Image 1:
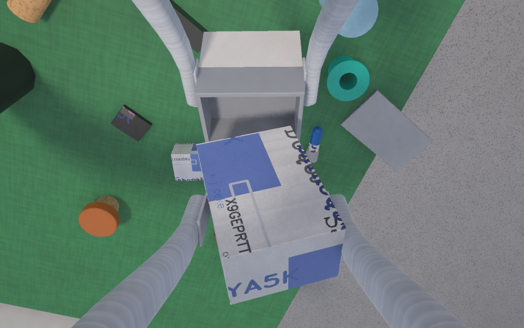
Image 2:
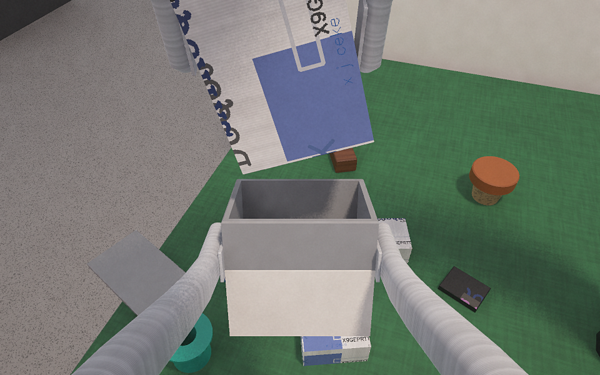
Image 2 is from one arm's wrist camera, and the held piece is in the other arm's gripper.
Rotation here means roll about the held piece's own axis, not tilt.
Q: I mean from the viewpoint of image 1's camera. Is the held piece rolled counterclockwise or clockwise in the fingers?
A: Counterclockwise
